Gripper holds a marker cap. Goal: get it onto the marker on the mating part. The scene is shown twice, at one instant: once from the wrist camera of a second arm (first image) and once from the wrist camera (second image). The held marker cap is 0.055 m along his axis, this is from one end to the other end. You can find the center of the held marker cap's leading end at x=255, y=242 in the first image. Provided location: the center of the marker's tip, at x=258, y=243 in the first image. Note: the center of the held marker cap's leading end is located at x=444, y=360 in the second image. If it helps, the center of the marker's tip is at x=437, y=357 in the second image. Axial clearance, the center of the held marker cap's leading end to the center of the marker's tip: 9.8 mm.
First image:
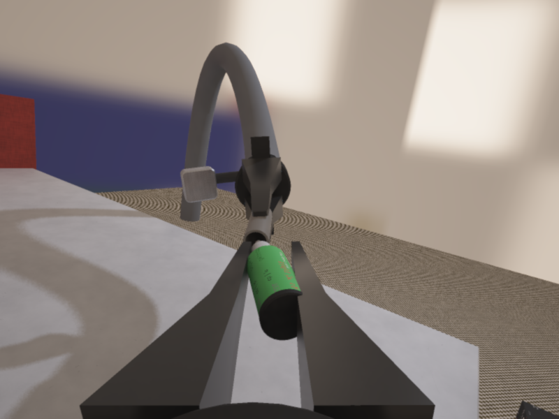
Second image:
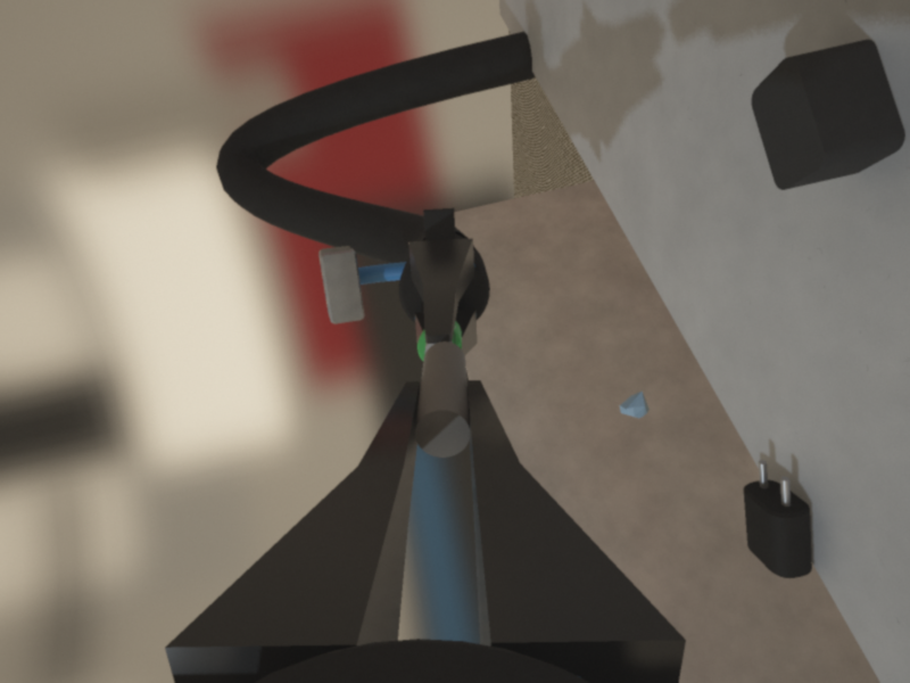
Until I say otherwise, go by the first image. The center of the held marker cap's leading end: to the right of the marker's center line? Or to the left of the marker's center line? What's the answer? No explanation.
left

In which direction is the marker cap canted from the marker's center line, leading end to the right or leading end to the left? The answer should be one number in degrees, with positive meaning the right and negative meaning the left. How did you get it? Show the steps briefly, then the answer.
Leading end at x=255, y=242
50 mm back along its center line: x=261, y=216
If it were straight, that would be at x=246, y=217
The difference has a component of 14.1 px to the right
At about 1.27 px/mm, that's 14.1 / 1.27 = 11.1 mm
Its rear end leans asin(11.1 / 50) = 13° that way, so its leading end points to the left
=> -13

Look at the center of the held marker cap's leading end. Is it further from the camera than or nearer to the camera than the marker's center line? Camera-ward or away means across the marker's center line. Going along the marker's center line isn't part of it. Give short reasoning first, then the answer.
Leading end at x=255, y=242, marker at x=258, y=243
Gap along the axis ≈ 9.8 mm
Pushed straight on, it lands at x=258, y=248
Its miss has a component of 4.7 px further from the camera
Scale that way ≈ 1.49 px/mm
Offset = 4.7 / 1.49 = 3.2 mm
=> further
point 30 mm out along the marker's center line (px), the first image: x=251, y=226
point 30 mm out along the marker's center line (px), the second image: x=434, y=372
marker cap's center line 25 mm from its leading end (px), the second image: x=443, y=389
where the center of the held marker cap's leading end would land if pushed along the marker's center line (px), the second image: x=445, y=356
